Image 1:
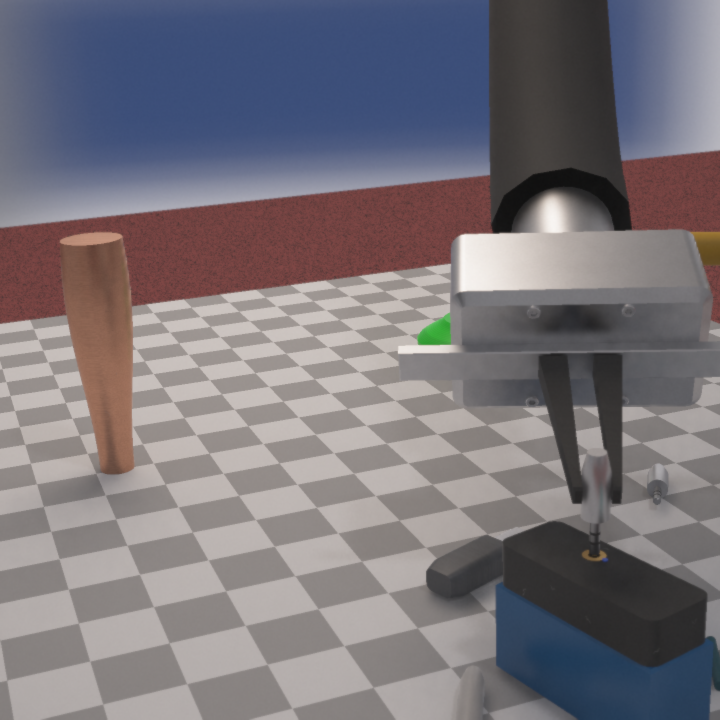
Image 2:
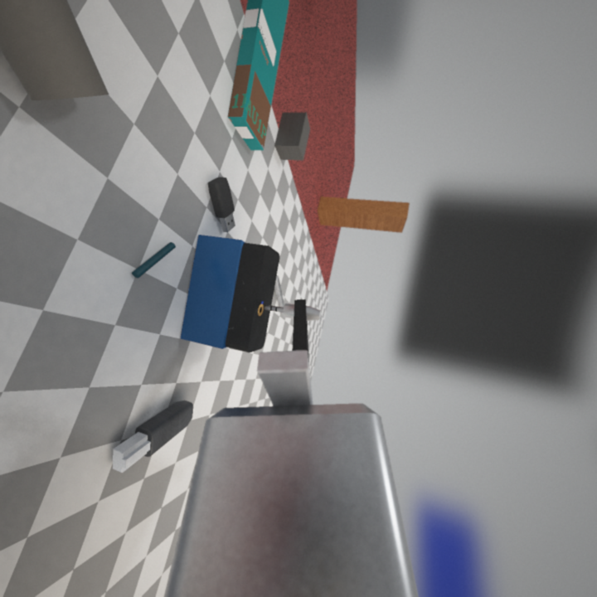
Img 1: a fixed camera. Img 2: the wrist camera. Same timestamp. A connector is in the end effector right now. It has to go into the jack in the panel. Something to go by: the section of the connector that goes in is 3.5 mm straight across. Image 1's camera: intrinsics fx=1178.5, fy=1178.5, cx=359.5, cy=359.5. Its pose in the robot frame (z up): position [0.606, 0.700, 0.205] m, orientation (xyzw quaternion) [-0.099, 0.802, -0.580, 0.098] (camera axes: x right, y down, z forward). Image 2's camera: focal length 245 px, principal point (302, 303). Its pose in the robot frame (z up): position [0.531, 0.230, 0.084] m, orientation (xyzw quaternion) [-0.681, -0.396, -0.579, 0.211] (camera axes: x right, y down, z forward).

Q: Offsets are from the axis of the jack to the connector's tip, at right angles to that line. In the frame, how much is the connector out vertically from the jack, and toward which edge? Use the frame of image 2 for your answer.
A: 2 mm, toward the top edge
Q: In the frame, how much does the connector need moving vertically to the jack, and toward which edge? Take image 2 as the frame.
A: 2 mm, toward the bottom edge
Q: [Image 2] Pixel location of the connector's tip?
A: (265, 307)
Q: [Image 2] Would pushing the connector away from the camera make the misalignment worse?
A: Yes
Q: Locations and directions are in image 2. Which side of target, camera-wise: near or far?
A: Far.
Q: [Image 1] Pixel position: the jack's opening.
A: (594, 555)
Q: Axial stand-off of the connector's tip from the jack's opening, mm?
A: 2 mm
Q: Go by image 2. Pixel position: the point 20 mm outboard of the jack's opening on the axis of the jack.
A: (289, 315)
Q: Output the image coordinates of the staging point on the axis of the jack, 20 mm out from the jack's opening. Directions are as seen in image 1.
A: (595, 500)
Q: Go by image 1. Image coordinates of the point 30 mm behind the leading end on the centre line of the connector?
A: (596, 472)
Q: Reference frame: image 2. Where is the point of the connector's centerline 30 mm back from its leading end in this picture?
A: (309, 313)
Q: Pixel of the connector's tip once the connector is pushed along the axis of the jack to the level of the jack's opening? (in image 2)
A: (262, 306)
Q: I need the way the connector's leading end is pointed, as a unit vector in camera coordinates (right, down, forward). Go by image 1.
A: [0.05, 0.93, 0.36]
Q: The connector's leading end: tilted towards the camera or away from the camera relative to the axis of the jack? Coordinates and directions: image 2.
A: towards
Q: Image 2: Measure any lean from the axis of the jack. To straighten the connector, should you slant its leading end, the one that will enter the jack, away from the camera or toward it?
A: away
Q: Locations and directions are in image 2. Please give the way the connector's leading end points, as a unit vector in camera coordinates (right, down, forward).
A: [-0.97, -0.13, 0.21]
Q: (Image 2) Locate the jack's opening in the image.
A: (260, 309)
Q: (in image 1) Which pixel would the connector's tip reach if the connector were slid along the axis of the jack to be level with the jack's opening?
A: (594, 559)
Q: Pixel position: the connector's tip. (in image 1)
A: (594, 553)
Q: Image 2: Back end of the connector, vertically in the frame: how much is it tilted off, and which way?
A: 3°, up
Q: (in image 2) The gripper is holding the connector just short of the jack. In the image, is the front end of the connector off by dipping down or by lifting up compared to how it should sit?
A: down
